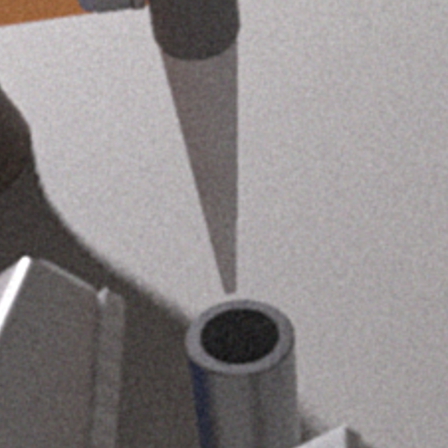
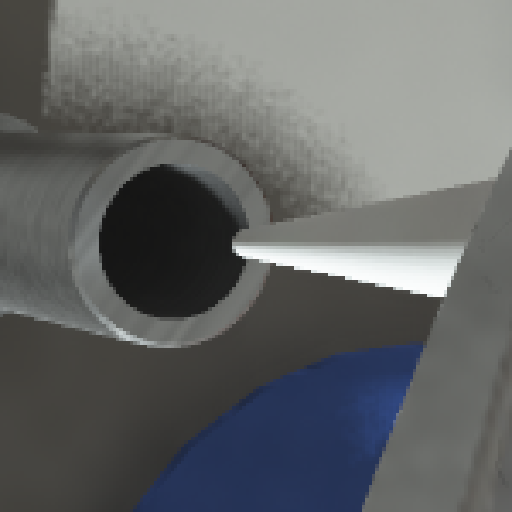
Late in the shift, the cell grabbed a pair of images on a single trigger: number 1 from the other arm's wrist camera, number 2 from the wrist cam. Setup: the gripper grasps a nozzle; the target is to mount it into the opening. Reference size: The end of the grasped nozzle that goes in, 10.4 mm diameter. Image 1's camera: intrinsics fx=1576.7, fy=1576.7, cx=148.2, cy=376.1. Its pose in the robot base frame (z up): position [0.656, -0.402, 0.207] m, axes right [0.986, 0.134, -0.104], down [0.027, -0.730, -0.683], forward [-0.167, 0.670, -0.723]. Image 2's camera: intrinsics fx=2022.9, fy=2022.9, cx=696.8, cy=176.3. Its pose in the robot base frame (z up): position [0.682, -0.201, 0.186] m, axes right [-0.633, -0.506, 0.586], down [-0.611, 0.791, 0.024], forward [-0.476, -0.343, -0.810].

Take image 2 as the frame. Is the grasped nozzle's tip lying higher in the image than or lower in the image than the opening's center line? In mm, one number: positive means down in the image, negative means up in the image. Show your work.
Tip at (245, 243), opening at (175, 241)
Gap along the axis ≈ 11.0 mm
Pushed straight in, it lands at (189, 236)
Its miss has a component of 6.8 px up in the image
Scale that way ≈ 12.56 px/mm
Offset = 6.8 / 12.56 = 0.5 mm
So: -0.5

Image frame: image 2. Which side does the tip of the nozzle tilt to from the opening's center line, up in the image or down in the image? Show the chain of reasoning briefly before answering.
Tip at (245, 243)
20 mm back along its center line: (379, 243)
If it were straight, that would be at (365, 258)
The difference has a component of 16.6 px up in the image
At about 14.8 px/mm, that's 16.6 / 14.8 = 1.1 mm
Its back end leans asin(1.1 / 20) = 3° that way, so its tip points down in the image
So: down

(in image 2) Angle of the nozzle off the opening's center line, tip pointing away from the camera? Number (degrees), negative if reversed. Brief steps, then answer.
If it were straight, the nozzle would be seen about 24° from end-on
It's seen about 26° from end-on
Its back end leans 26 - 24 = 2° farther from the camera, so its tip points closer to the camera
So: -2

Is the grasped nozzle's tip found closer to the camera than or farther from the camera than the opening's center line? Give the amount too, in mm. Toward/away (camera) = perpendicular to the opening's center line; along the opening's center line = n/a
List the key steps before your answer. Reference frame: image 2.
Image 2: tip at (245, 243), opening at (175, 241)
Image 1: tip at (230, 289), opening at (239, 335)
Let g be the gap along the axis, d the offset away from image 2's camera, and s the offset downward in image 2
s ≈ -0.5 mm
In image 2 it looks 5.0 mm out along the axis: 0.37 g + 0.93 d = 5.0
In image 1 it looks 7.1 mm out along the axis: 0.7 g - 0.25 d + 0.66 s = 7.1
Solving: g = 11.0 mm, d = 1.0 mm
So: 1.0 mm farther
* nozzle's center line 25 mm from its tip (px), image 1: (214, 168)
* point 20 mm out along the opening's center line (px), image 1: (231, 240)
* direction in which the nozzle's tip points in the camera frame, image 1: [0.13, 0.63, 0.77]
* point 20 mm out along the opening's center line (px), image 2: (281, 255)
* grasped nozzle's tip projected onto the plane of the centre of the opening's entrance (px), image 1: (234, 340)

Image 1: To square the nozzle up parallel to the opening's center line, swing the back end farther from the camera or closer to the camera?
farther

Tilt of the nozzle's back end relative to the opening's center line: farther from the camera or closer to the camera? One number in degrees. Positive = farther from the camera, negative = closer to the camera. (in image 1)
-4
